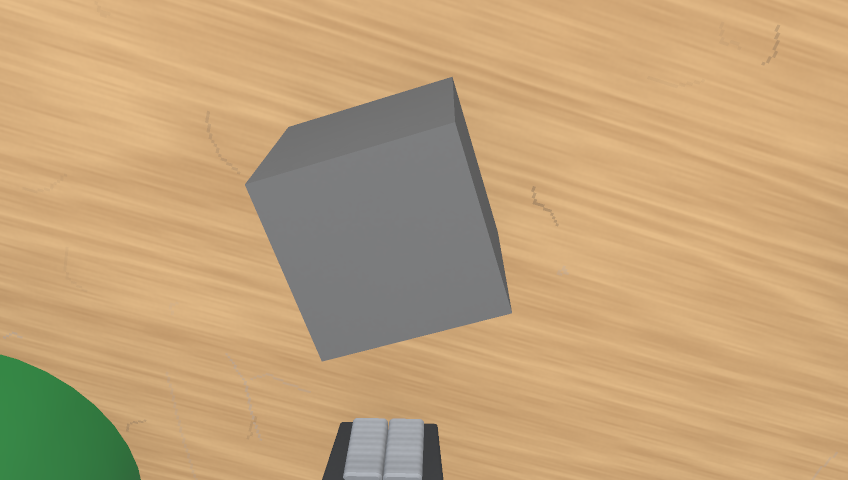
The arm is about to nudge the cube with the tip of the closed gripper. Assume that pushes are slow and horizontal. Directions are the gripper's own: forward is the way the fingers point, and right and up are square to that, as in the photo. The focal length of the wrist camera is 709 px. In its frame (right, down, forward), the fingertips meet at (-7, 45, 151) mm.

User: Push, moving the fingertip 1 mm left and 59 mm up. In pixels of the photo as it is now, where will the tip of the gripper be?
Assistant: (380, 189)

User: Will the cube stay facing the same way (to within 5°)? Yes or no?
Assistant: No
